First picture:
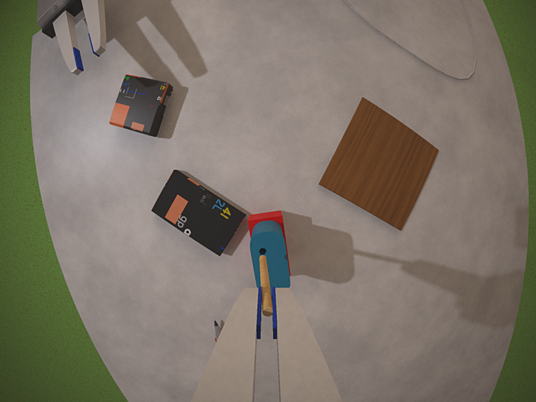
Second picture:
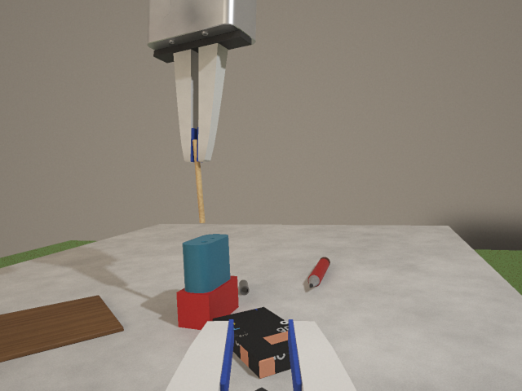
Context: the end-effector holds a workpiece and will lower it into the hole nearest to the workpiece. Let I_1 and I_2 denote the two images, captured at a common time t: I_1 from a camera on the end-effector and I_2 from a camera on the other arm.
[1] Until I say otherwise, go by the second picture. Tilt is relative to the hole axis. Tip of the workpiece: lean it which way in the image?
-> Left
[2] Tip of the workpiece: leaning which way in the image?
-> Right
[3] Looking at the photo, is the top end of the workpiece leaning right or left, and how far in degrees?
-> Left, 2°
